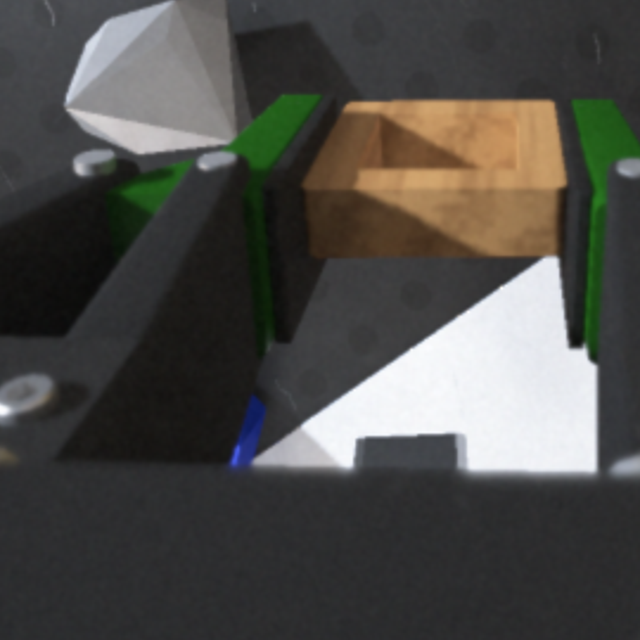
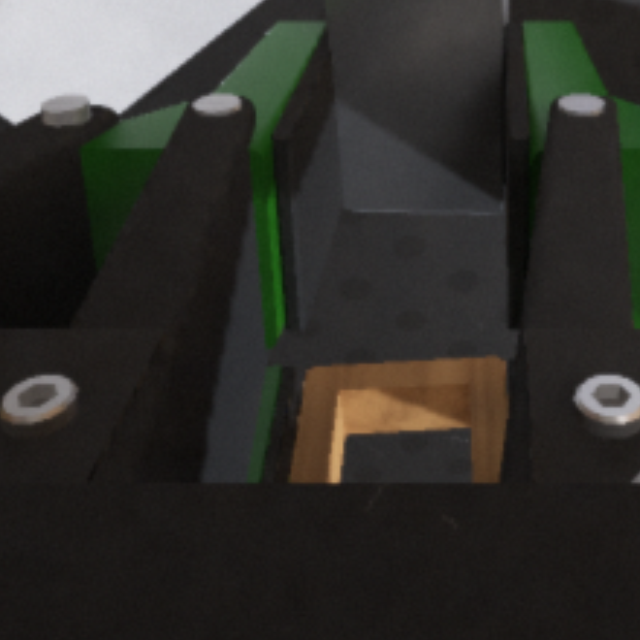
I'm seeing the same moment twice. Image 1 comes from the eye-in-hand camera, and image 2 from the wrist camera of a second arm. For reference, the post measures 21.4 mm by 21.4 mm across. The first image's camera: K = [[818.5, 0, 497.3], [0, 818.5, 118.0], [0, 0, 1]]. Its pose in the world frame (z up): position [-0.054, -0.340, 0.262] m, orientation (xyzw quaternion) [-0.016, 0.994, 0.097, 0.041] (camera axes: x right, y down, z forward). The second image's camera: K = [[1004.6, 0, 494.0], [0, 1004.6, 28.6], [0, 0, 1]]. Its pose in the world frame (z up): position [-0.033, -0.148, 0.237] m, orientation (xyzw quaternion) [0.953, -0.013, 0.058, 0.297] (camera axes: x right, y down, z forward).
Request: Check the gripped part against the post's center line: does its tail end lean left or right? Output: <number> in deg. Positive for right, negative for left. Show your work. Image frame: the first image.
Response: Leading end at [445, 201]
10 mm back along its center line: [443, 143]
If it were straight, that would be at [444, 143]
The difference has a component of 1.7 px left
At about 6.38 px/mm, that's 1.7 / 6.38 = 0.3 mm
Its tail end leans asin(0.3 / 10) = 2° that way, so its leading end points right
So: -2

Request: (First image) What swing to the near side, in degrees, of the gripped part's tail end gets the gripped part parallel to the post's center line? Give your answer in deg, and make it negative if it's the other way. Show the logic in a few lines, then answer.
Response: Leading end at [445, 201]
10 mm back along its center line: [443, 143]
If it were straight, that would be at [444, 143]
The difference has a component of 0.4 px to the near side
At about 2.28 px/mm, that's 0.4 / 2.28 = 0.2 mm
Its tail end leans asin(0.2 / 10) = 1° that way, so its leading end points to the far side
So: -1

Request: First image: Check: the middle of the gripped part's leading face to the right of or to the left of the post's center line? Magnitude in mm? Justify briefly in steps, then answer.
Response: Leading end at [445, 201], post at [409, 467]
Gap along the axis ≈ 53.3 mm
Pushed straight on, it lands at [447, 467]
Its miss has a component of 37.9 px right
Scale that way ≈ 5.51 px/mm
Offset = 37.9 / 5.51 = 6.9 mm
So: Right, 6.9 mm

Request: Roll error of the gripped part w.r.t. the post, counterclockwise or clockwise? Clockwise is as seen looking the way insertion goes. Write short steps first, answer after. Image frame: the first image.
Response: Across its leading end, its midline runs from [332, 201] to [558, 200]
Matched to the post, that would run from [330, 206] to [557, 196]
So it's rolled about 5° clockwise
So: Clockwise
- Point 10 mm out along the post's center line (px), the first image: [408, 422]
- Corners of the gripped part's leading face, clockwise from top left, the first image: [352, 157], [552, 156], [566, 258], [306, 259]
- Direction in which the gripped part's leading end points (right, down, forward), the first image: [0.01, 0.94, 0.35]
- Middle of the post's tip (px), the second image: [431, 176]
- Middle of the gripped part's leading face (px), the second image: [401, 438]
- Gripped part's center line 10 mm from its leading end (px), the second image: [406, 480]
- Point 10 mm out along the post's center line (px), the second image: [434, 232]
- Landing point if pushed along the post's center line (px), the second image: [384, 177]
